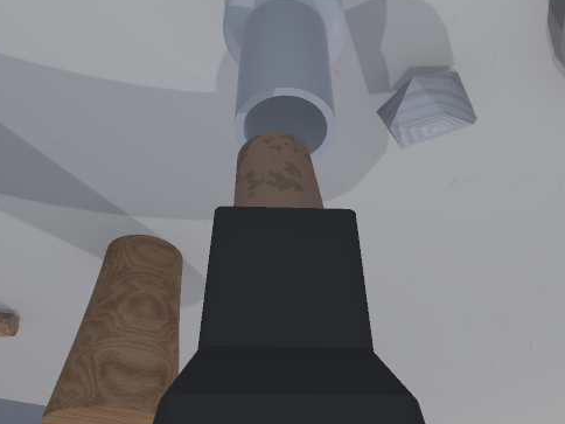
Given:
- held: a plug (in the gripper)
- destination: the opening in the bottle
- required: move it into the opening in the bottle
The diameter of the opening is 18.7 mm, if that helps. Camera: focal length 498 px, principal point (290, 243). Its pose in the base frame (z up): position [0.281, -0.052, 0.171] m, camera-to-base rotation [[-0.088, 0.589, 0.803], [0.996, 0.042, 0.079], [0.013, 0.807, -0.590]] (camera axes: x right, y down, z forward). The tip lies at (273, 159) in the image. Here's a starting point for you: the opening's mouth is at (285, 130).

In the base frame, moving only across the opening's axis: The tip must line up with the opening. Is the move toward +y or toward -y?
+y
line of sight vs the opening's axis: 41 deg
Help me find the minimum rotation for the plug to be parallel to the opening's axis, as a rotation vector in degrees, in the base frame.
[4, -2, 0]
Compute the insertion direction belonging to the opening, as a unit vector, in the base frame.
[0.00, 0.00, -1.00]
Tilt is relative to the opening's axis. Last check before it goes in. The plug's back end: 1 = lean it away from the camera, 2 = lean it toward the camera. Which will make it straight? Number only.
2
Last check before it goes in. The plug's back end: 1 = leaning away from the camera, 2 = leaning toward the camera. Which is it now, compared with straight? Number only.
1
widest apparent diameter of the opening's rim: 84 px
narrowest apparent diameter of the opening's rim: 65 px
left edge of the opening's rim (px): (243, 130)
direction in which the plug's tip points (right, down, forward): [-0.08, -0.83, 0.55]
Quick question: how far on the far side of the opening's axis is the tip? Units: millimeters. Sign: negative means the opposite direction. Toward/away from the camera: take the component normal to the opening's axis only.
0
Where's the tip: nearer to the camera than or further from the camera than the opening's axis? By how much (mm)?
0 mm
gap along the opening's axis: 9 mm
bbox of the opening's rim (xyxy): [243, 95, 327, 160]
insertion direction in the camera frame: [-0.01, -0.81, 0.59]
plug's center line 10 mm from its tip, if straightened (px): (273, 194)
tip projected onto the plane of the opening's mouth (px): (274, 129)
